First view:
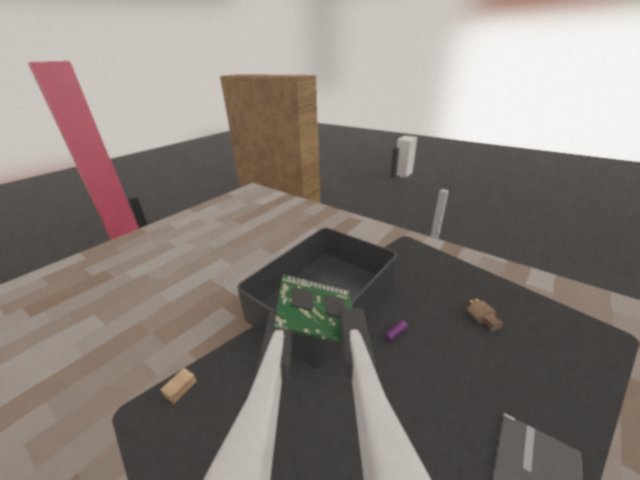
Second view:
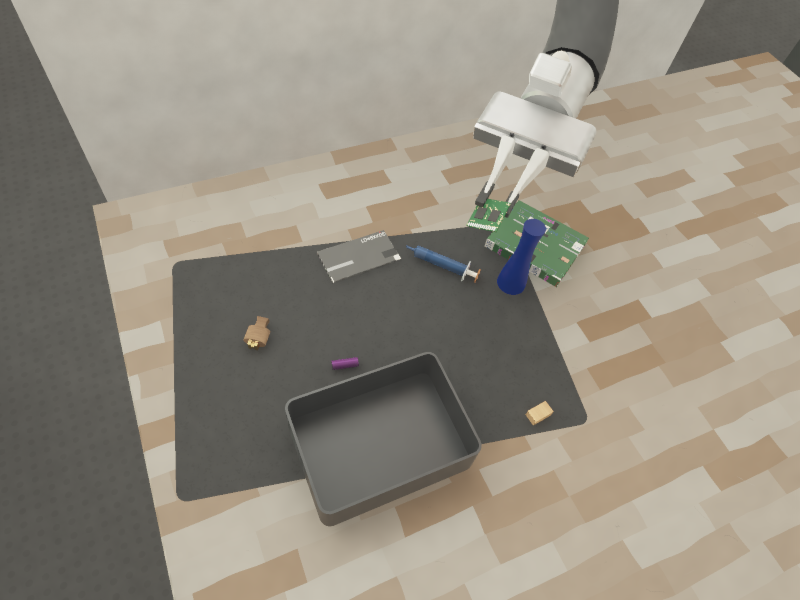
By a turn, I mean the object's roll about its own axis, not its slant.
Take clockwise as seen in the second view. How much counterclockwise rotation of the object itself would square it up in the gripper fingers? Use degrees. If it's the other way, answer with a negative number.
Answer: -17
